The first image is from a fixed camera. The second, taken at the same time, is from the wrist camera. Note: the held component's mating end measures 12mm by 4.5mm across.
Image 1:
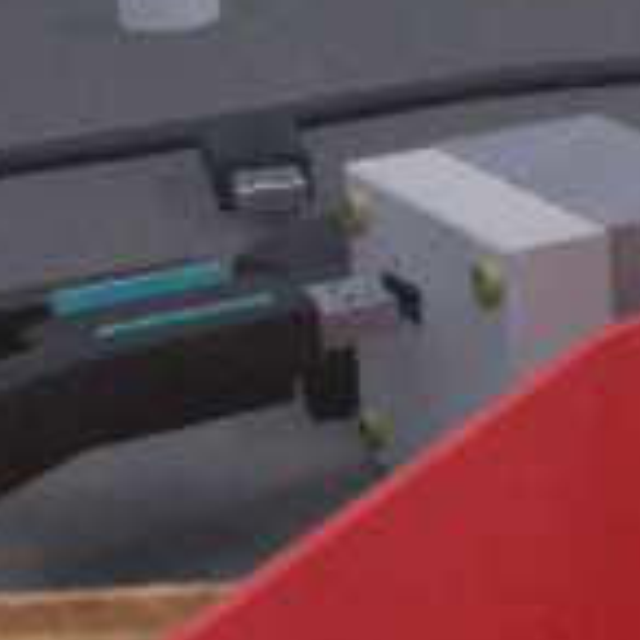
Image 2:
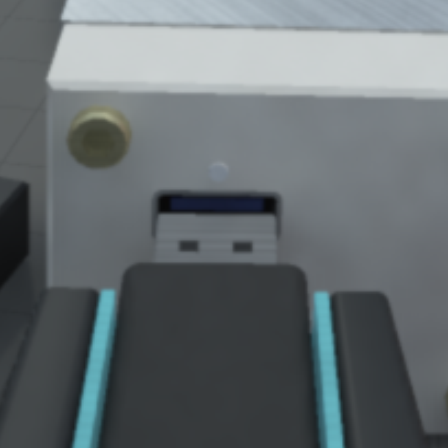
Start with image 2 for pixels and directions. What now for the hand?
It's lined up and straight, so slide it straight in.
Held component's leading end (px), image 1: [381, 302]
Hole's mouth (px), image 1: [402, 298]
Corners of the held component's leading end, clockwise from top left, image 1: [362, 275], [399, 296], [401, 329], [364, 307]
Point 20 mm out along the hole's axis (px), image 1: [262, 327]
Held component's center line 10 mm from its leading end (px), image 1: [312, 316]
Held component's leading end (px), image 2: [216, 232]
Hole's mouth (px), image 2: [216, 216]
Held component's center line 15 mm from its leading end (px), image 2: [213, 329]
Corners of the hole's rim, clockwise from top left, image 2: [157, 194], [277, 196], [275, 238], [156, 236]
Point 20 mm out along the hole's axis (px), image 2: [212, 343]
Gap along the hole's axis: 3.0 mm
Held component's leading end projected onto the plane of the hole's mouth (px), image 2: [216, 216]
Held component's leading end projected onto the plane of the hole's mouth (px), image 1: [402, 297]

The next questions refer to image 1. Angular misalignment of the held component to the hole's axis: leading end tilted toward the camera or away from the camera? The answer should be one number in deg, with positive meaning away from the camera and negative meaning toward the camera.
0
